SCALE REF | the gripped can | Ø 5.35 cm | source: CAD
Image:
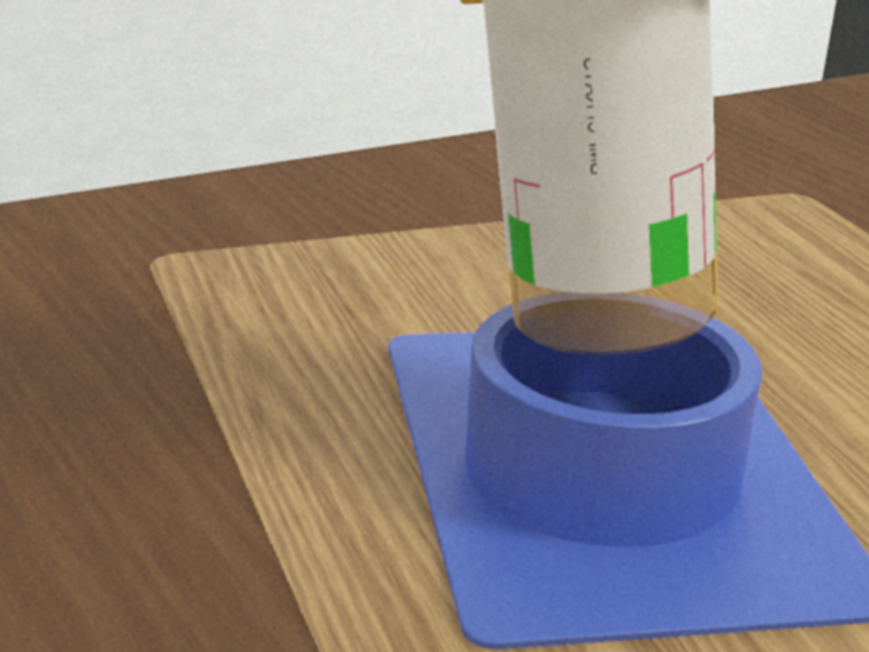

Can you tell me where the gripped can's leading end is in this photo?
[615, 315]

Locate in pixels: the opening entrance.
[616, 352]

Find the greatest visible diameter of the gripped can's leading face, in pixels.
188

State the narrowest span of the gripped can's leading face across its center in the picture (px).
74

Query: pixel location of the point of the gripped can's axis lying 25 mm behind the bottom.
[609, 225]

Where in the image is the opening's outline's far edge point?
[621, 303]

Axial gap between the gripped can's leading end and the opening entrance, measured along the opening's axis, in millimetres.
6 mm

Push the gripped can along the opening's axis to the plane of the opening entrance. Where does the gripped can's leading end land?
[613, 335]

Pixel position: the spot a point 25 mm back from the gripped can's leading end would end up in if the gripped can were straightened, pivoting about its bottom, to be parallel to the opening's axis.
[625, 227]

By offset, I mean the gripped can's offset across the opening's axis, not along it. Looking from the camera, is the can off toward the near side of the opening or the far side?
Far side

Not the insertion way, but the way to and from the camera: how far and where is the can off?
10 mm too far from the camera

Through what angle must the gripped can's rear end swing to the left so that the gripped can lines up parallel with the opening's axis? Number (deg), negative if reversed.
-9.2

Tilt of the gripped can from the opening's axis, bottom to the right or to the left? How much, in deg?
9.2° right

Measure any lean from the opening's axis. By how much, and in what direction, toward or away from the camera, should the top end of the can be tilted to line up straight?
2.0° toward the camera
